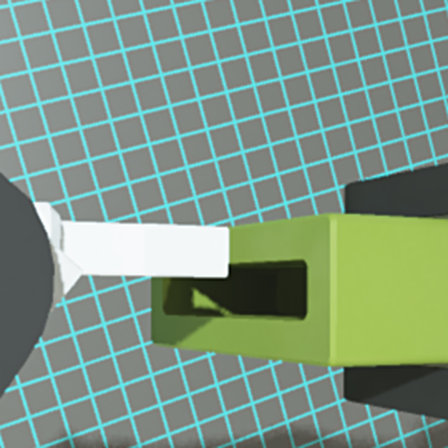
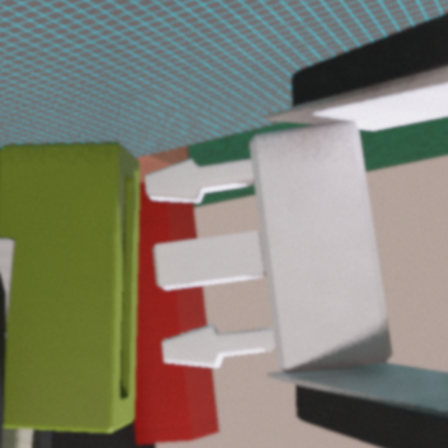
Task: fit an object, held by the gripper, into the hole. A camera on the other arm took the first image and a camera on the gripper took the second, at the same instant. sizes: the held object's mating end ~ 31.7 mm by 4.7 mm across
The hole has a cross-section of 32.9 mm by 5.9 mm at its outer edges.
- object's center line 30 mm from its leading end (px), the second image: (356, 241)
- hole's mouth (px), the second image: (127, 286)
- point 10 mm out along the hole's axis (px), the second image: (193, 286)
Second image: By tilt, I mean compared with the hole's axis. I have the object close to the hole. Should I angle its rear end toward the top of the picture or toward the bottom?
Bottom
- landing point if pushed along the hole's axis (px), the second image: (134, 267)
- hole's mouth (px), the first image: (224, 290)
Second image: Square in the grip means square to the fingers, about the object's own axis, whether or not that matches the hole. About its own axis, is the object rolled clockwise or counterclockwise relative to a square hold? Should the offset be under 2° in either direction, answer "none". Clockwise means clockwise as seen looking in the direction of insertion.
clockwise
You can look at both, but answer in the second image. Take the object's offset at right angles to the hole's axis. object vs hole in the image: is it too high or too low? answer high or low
high
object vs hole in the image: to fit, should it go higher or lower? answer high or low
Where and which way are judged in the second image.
low
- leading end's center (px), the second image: (157, 267)
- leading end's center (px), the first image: (182, 252)
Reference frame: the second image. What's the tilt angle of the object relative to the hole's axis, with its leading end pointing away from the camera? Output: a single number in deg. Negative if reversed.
-1
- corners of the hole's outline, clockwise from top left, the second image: (125, 172), (134, 180), (129, 397), (119, 401)
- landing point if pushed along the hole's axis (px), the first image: (212, 253)
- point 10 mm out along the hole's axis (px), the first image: (139, 289)
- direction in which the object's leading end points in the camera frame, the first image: [0.94, 0.01, 0.34]
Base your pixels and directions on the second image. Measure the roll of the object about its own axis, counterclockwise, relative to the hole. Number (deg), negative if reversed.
-3
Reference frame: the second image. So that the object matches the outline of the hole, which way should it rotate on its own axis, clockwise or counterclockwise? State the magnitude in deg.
counterclockwise, 3°
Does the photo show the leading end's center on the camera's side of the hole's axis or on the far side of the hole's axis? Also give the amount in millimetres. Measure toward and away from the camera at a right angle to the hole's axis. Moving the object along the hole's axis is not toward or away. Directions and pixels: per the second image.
far side, 4.3 mm
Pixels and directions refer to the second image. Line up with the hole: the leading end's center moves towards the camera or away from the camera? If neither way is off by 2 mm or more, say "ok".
towards
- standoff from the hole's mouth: 3.7 mm
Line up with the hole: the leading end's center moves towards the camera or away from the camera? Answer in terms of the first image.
towards
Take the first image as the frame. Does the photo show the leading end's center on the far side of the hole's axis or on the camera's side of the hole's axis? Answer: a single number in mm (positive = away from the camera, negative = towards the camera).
3.2
